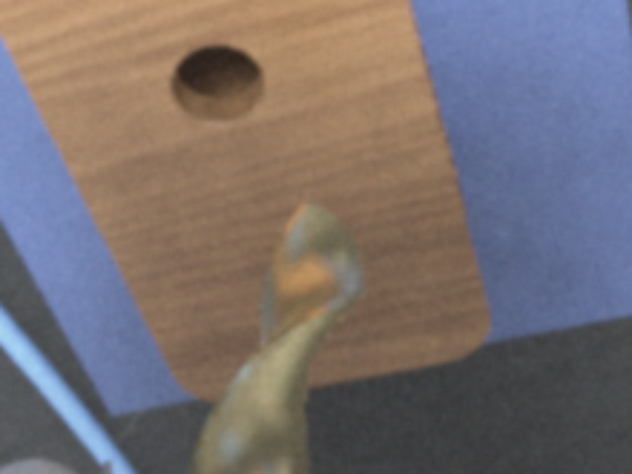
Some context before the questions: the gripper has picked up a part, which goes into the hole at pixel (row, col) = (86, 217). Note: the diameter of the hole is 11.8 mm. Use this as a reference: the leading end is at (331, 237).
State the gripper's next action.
Tilt the part's rear end 15° right, pivoting on its leading end. Shift the part 0.0136 m left and 0.0099 m toward the camera. Then push it straight in.
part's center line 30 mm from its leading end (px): (266, 421)
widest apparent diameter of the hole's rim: 91 px
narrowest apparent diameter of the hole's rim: 77 px
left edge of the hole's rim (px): (172, 88)
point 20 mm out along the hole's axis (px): (213, 177)
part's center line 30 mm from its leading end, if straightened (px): (347, 426)
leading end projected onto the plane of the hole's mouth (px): (323, 145)
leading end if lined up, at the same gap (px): (213, 174)
